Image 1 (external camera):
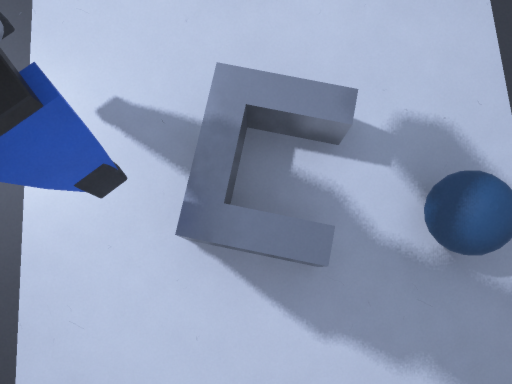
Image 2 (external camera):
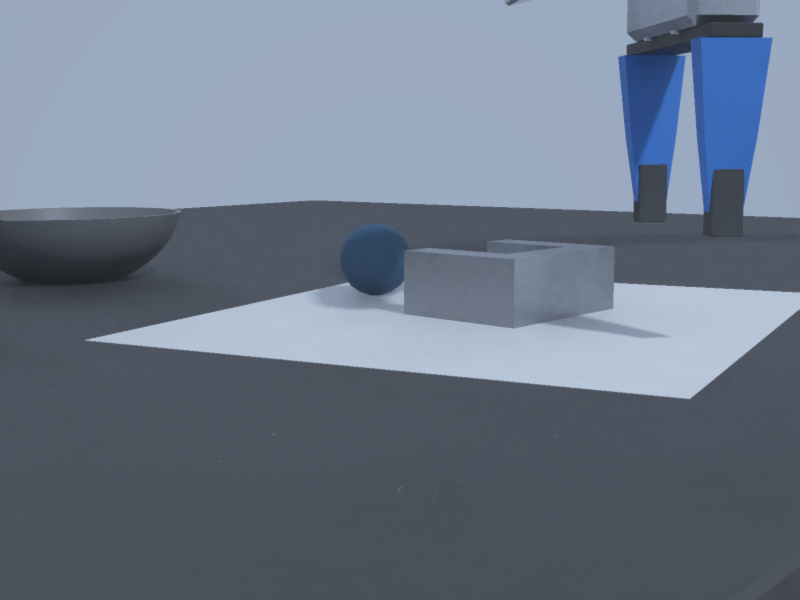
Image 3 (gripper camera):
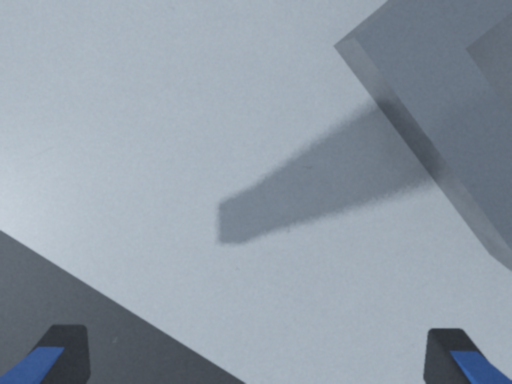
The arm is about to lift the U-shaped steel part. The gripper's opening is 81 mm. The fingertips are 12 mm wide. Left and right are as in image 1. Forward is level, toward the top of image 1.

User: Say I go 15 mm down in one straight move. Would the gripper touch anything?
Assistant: No
